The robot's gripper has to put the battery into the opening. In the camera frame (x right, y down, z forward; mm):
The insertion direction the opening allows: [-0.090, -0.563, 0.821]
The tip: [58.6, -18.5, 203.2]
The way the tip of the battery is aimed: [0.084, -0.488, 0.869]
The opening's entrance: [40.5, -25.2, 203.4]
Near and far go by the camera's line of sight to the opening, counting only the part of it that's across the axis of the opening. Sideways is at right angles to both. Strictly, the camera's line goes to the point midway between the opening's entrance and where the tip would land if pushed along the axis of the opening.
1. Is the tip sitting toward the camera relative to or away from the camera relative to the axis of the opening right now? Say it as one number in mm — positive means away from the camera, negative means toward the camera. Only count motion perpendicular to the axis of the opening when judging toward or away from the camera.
14.3

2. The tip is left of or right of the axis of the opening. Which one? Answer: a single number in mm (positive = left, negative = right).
-11.6

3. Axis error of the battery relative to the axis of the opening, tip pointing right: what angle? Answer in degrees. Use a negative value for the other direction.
5

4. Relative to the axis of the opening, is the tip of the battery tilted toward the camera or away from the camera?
away
